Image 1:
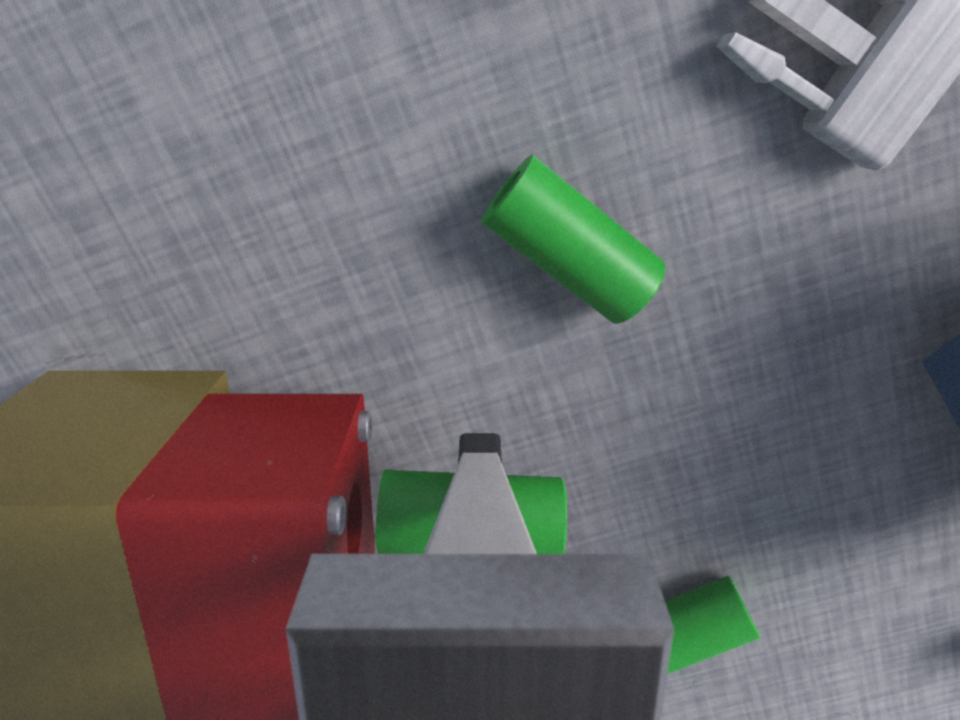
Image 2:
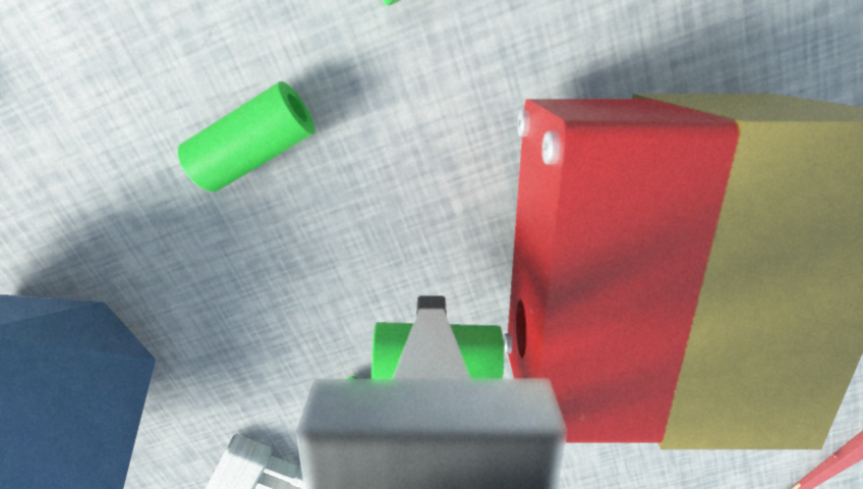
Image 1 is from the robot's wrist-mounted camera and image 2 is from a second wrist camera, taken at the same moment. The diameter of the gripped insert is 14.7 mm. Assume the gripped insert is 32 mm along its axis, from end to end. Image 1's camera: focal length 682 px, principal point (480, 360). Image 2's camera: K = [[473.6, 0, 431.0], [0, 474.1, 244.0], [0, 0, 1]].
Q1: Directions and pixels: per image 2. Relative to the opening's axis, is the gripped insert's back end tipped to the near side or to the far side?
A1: near side
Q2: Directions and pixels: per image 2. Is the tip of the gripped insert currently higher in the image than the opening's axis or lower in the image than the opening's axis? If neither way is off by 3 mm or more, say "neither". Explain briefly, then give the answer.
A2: Leading end at (499, 354), opening at (520, 328)
Gap along the axis ≈ 5.8 mm
Pushed straight in, it lands at (522, 354)
Its miss has a component of 26.3 px toward the bottom of the picture
Scale that way ≈ 4.0 px/mm
Offset = 26.3 / 4.0 = 6.6 mm
=> lower
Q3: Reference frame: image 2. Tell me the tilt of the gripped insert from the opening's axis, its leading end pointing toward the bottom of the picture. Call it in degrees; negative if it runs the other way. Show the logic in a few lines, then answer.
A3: Leading end at (499, 354)
30 mm back along its center line: (380, 351)
If it were straight, that would be at (380, 354)
The difference has a component of 3.2 px toward the top of the picture
At about 4.06 px/mm, that's 3.2 / 4.06 = 0.8 mm
Its back end leans asin(0.8 / 30) = 2° that way, so its leading end points toward the bottom of the picture
=> +2
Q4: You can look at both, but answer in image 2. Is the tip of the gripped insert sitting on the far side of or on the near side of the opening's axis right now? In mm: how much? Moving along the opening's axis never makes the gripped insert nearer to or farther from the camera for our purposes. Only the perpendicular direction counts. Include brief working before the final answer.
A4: Image 2: leading end at (499, 354), opening at (520, 328)
Image 1: leading end at (382, 511), opening at (354, 523)
Let g be the gap along the axis, d the offset away from image 2's camera, and s the offset downward in image 2
s ≈ 6.6 mm
In image 2 it looks 5.7 mm out along the axis: 0.98 g + 0.18 d = 5.7
In image 1 it looks -2.0 mm across the axis (down is positive): -0.95 d - 0.32 s = -2.0
Solving: g = 5.8 mm, d = -0.1 mm
=> near side, 0.1 mm
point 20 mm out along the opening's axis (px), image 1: (463, 523)
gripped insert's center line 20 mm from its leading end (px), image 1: (496, 516)
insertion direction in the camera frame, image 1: [-1.00, 0.00, 0.00]
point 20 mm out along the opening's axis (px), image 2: (443, 328)
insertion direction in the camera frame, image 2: [1.00, 0.00, 0.00]
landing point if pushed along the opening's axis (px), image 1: (348, 511)
